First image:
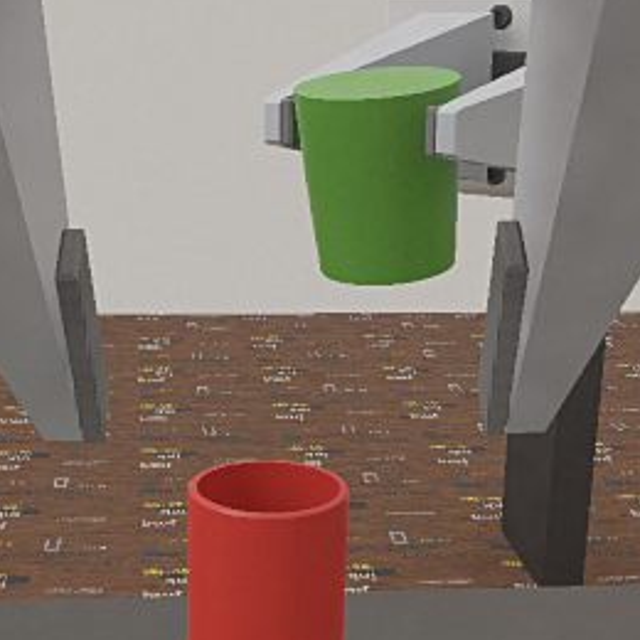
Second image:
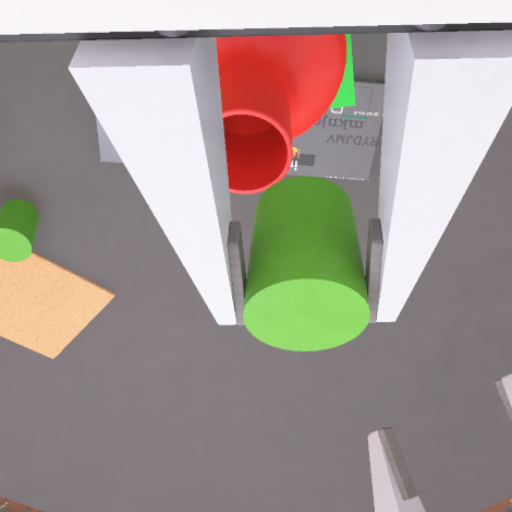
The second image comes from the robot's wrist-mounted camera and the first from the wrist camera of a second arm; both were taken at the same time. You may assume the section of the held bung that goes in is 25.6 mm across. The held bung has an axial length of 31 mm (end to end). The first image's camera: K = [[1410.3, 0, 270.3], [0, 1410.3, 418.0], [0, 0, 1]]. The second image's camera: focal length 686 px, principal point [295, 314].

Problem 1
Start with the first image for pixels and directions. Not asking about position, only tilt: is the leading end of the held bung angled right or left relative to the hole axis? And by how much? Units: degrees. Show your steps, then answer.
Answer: Leading end at [387, 264]
30 mm back along its center line: [376, 87]
If it were straight, that would be at [395, 84]
The difference has a component of 19.4 px left
At about 6.12 px/mm, that's 19.4 / 6.12 = 3.2 mm
Its tail end leans asin(3.2 / 30) = 6° that way, so its leading end points right
Answer: right, 6°
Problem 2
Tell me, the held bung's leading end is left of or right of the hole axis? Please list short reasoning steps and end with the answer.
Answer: Leading end at [387, 264], hole at [268, 486]
Gap along the axis ≈ 41.6 mm
Pushed straight in, it lands at [377, 491]
Its miss has a component of 109.0 px right
Scale that way ≈ 5.54 px/mm
Offset = 109.0 / 5.54 = 19.7 mm
Answer: right
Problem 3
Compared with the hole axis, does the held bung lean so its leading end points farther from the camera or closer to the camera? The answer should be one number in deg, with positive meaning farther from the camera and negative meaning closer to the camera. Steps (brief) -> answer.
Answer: If it were straight, the held bung would be seen about 78° from end-on
It's seen about 73° from end-on
Its tail end leans 78 - 73 = 5° closer to the camera, so its leading end points farther from the camera
Answer: 5
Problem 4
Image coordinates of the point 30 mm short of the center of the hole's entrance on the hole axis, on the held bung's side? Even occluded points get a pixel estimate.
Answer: [271, 325]
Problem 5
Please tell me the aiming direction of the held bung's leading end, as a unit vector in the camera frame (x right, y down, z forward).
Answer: [0.09, 0.91, 0.39]
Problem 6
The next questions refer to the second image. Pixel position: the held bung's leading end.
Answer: [304, 211]
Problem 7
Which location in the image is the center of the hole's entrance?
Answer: [243, 154]
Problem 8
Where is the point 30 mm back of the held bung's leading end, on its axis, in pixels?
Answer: [306, 314]
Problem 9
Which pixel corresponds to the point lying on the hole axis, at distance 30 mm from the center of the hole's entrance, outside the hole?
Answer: [241, 219]
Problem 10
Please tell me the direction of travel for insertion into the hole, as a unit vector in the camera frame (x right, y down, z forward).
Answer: [-0.03, -0.73, 0.68]
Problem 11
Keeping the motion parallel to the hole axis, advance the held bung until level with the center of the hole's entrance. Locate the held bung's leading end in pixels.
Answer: [297, 118]
